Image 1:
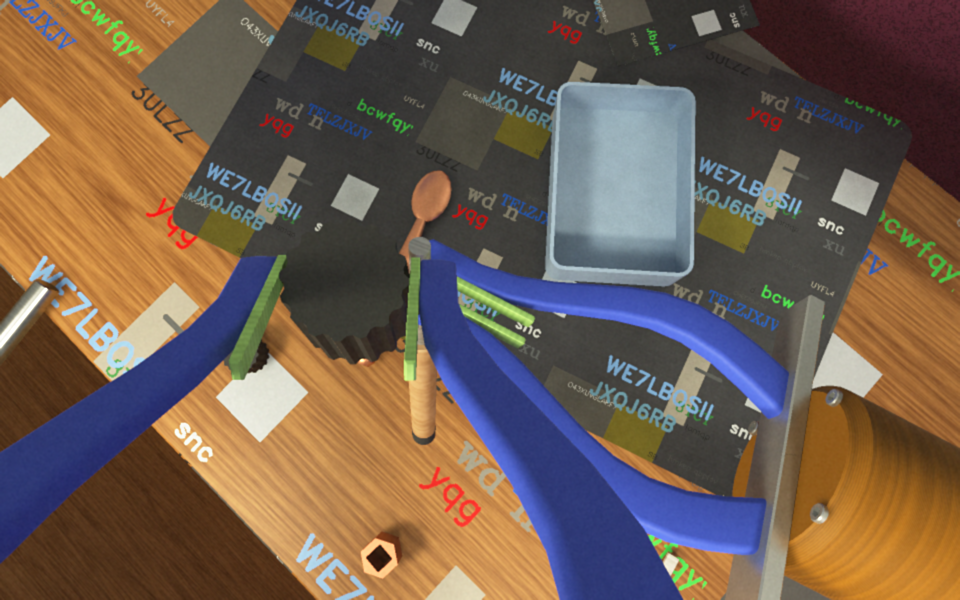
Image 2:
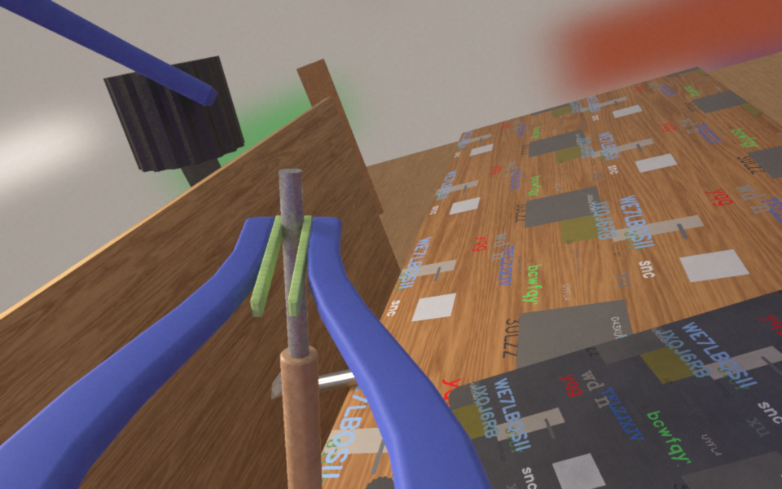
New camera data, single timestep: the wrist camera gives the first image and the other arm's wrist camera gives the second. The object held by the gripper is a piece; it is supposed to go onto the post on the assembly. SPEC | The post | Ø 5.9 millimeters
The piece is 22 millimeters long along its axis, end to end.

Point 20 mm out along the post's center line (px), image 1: (418, 197)
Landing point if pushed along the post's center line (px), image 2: (194, 166)
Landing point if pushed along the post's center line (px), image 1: (359, 315)
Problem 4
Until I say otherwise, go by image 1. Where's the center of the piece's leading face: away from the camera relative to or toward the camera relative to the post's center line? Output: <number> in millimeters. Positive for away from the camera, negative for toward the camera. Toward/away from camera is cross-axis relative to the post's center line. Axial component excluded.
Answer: -19.1
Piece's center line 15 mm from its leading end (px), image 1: (349, 289)
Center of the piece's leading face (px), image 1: (358, 309)
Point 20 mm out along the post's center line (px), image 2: (286, 89)
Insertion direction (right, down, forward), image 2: [-0.02, 0.94, 0.34]
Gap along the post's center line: 3.0 mm
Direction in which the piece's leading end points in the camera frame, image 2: [0.18, 0.90, 0.41]
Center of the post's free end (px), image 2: (290, 170)
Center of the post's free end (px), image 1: (419, 245)
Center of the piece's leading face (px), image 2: (193, 155)
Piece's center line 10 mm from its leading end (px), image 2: (180, 116)
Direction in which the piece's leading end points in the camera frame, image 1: [-0.06, 0.31, 0.95]
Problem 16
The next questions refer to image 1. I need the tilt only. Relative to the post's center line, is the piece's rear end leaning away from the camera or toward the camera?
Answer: Toward
